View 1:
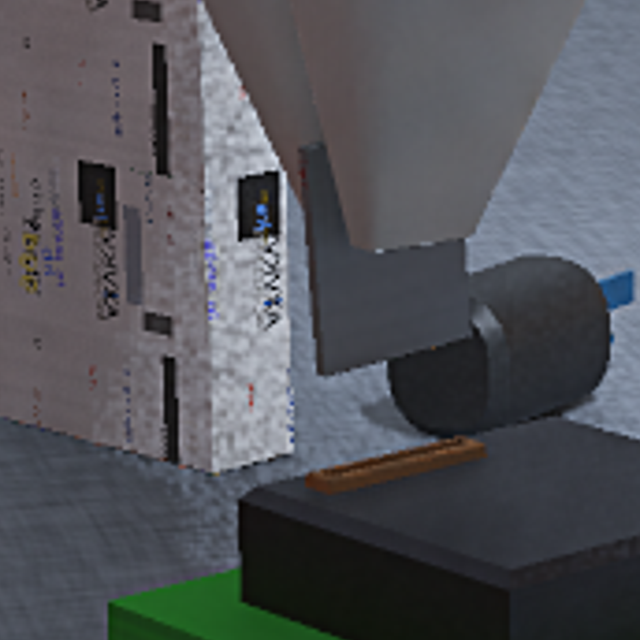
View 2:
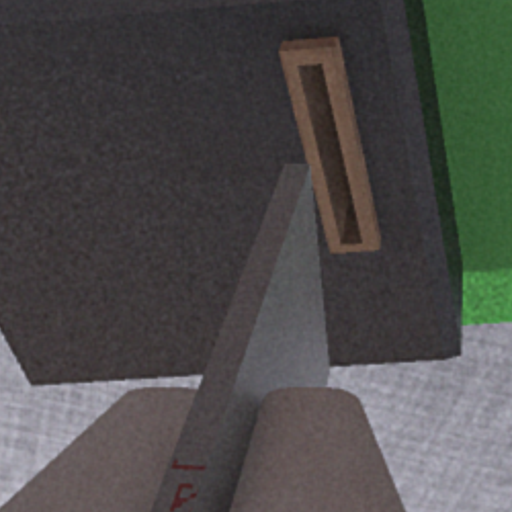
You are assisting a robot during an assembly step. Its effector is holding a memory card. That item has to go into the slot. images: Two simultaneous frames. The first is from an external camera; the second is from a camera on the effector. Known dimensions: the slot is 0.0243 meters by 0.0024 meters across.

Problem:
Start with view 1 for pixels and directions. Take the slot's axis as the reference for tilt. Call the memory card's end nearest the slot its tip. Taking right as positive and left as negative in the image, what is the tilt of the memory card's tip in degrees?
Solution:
2.8°

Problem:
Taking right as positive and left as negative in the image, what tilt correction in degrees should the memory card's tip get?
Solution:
-2.8°

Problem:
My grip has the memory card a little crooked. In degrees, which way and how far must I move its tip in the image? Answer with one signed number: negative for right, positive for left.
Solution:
2.8°

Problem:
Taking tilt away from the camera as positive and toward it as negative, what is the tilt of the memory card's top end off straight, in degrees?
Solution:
-5.0°

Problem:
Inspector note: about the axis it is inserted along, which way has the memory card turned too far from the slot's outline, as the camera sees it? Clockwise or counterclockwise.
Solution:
clockwise

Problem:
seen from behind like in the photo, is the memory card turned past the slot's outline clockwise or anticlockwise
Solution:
clockwise
